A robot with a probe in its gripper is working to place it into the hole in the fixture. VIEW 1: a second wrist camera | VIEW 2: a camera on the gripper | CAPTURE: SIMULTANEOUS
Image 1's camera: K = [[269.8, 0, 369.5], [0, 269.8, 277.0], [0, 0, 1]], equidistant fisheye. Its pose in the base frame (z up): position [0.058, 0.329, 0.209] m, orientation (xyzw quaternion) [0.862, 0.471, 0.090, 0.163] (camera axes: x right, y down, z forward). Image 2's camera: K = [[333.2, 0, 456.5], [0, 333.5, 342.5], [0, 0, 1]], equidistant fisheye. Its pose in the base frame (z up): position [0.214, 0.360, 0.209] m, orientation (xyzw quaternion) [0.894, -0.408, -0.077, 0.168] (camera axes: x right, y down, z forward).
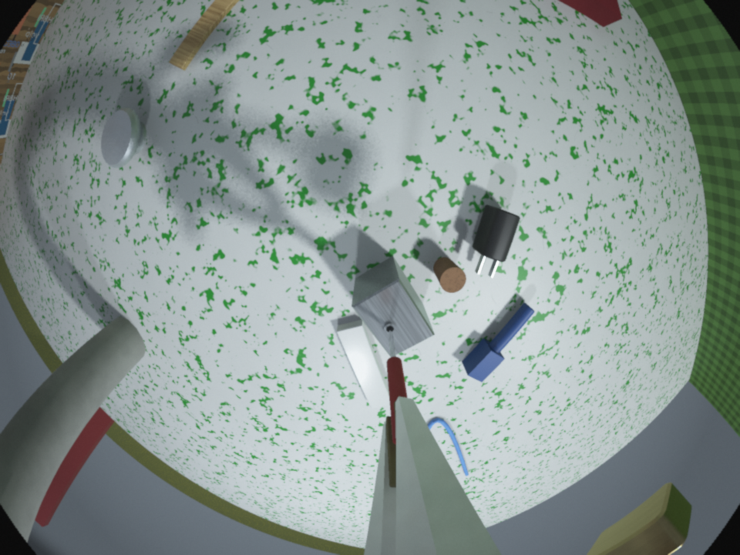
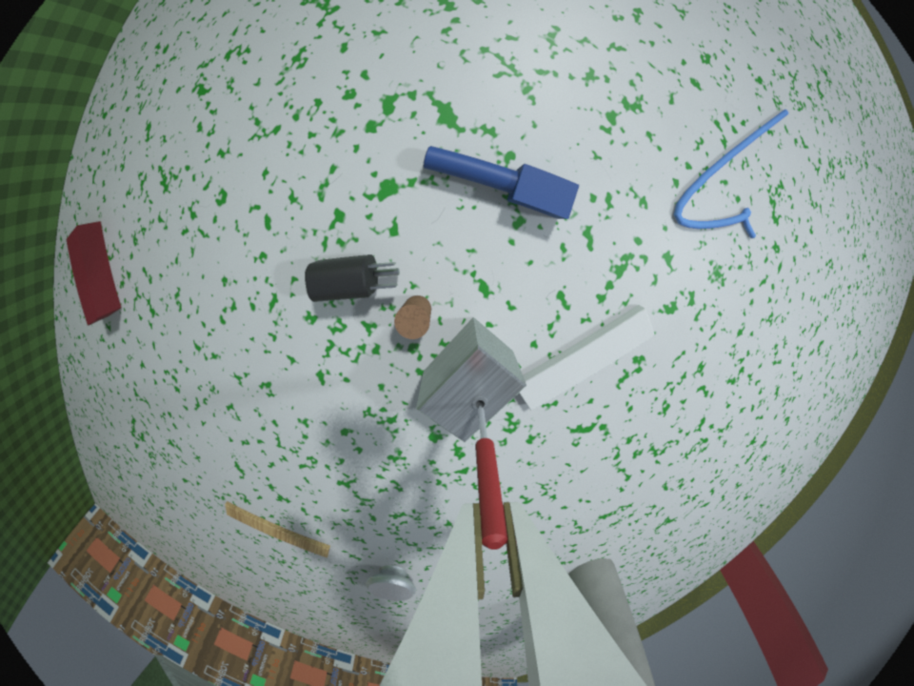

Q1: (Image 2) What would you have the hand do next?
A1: It's lined up and straight, so slide it straight in.
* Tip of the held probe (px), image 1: (390, 330)
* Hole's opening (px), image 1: (389, 329)
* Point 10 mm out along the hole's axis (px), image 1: (390, 337)
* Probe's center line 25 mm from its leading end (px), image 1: (392, 352)
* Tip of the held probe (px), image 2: (480, 405)
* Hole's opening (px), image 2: (480, 404)
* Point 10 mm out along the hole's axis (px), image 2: (481, 414)
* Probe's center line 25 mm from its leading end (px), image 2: (483, 432)
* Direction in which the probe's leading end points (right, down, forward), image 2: [0.00, -0.36, 0.93]
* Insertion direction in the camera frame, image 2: [0.00, -0.36, 0.93]
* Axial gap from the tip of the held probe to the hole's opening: 1.6 mm
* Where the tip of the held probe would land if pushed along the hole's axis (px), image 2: (480, 404)
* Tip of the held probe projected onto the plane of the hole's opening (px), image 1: (389, 329)
